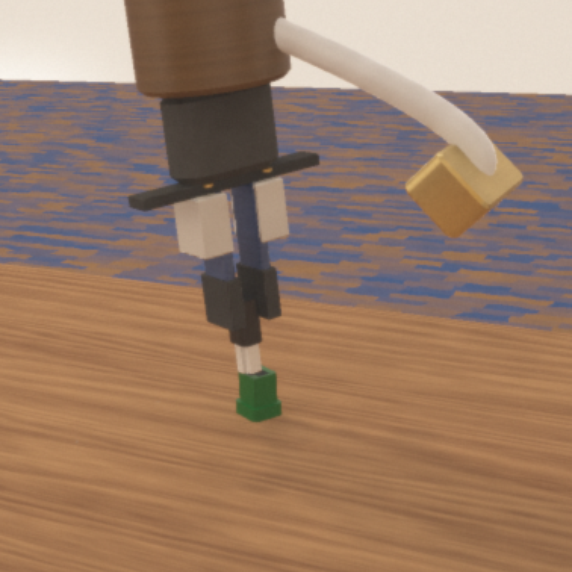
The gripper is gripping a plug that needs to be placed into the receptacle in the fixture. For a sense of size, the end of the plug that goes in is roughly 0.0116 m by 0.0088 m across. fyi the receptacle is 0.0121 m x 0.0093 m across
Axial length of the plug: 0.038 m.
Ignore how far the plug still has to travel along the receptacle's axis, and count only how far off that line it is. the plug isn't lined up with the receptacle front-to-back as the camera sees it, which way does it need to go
back, away from the camera
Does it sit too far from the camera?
No.
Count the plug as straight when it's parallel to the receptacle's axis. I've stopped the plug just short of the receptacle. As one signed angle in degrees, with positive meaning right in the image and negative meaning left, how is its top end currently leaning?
-5°
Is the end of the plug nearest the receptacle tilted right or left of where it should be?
right
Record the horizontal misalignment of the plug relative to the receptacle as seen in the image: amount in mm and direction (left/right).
3.7 mm left
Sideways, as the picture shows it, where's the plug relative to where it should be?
Too far left
